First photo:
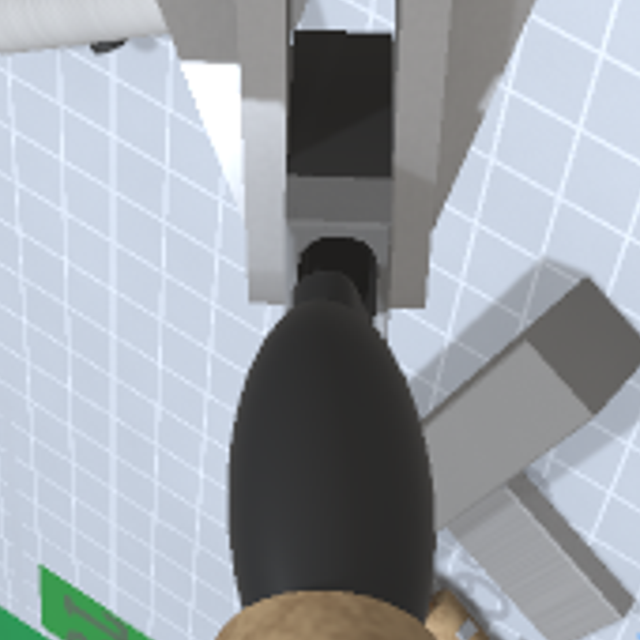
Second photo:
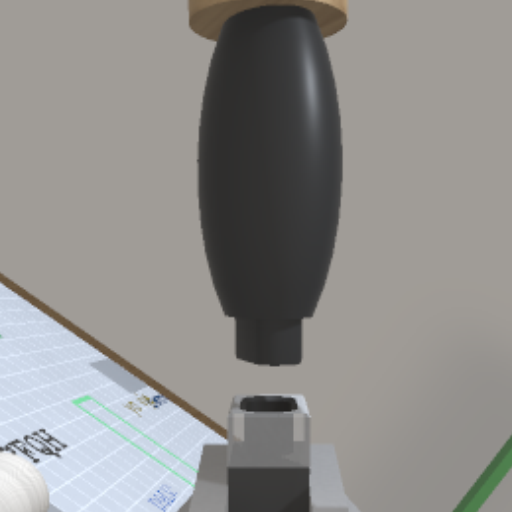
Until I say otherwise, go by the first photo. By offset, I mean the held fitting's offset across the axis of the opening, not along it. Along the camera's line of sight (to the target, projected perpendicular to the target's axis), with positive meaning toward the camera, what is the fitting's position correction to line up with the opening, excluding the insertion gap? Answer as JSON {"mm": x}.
{"mm": -2.1}
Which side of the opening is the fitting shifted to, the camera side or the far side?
The camera side, 2.1 mm.
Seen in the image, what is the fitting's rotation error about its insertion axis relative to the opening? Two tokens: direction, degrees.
anticlockwise 22
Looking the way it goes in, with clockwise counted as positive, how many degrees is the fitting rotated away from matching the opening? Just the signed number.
-22
